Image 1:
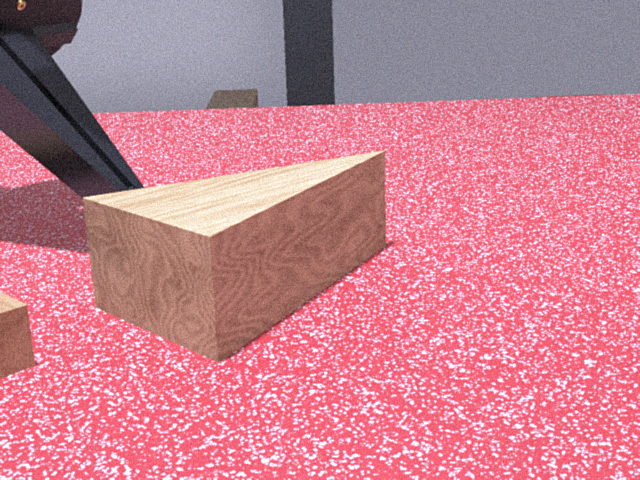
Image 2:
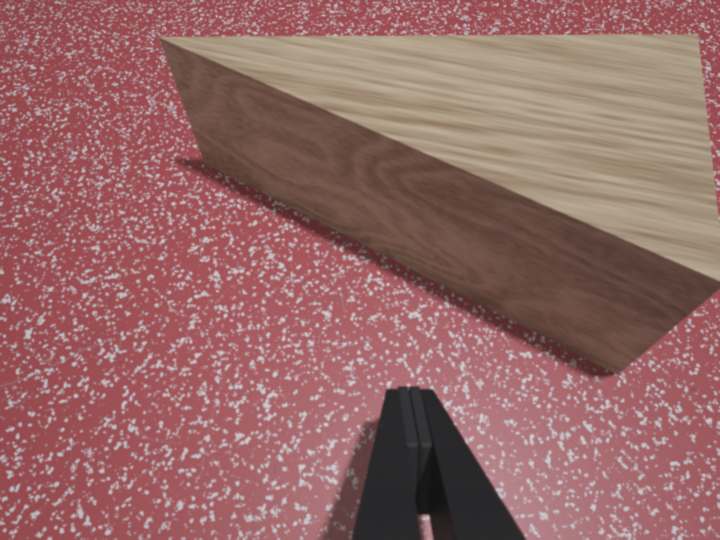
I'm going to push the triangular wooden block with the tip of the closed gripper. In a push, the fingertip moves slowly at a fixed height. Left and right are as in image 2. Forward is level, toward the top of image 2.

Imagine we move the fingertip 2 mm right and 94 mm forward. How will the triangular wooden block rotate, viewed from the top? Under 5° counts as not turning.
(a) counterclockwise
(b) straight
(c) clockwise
c

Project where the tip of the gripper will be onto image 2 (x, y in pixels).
(398, 109)
